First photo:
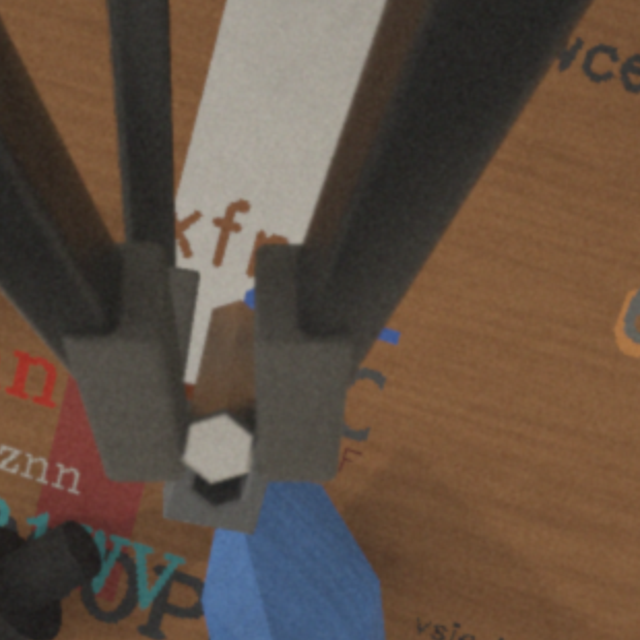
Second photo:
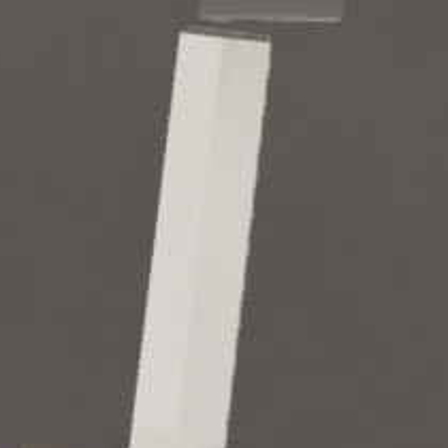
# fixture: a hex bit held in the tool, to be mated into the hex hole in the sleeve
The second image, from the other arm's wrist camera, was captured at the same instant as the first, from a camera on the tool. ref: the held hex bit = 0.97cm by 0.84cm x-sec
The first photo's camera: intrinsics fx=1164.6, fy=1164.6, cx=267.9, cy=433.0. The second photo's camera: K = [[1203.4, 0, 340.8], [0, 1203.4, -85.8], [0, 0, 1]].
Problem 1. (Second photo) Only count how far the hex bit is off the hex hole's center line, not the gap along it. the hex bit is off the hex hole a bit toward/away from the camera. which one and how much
toward, 27 mm
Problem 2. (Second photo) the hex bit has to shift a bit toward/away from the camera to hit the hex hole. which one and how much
away, 27 mm
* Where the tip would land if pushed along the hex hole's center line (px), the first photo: (234, 325)
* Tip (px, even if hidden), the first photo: (235, 327)
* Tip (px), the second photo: (228, 31)
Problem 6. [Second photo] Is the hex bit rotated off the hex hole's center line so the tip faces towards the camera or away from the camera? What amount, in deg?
1 degree towards
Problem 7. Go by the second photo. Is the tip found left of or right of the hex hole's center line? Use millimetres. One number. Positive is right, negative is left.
-4
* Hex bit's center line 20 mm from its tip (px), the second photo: (202, 245)
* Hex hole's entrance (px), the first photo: (220, 481)
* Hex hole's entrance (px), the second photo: (270, 20)
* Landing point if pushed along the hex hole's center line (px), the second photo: (228, 17)
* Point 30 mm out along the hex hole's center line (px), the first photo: (230, 565)
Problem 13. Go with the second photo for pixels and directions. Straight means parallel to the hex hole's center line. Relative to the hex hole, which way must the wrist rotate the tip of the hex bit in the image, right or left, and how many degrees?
Left, 5 degrees
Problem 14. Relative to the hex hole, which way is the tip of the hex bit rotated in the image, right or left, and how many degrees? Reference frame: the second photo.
Right, 5 degrees
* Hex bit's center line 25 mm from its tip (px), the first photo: (228, 375)
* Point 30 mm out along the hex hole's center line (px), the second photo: (265, 282)
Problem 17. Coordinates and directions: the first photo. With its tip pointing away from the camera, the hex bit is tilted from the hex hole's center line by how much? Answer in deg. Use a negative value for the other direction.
1
